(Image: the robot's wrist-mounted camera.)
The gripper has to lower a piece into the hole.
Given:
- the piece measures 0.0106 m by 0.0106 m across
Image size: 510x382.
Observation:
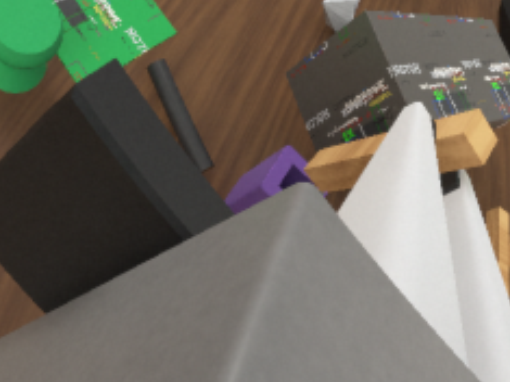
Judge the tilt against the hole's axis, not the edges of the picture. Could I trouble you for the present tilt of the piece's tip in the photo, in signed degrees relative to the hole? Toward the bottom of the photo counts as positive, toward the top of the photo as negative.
-11°
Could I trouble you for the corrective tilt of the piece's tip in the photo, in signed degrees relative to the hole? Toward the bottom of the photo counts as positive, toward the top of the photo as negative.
+11°
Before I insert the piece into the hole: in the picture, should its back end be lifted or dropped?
Lifted
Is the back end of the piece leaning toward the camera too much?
Yes
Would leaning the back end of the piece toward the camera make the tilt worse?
Yes
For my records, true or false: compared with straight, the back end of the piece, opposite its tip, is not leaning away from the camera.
True
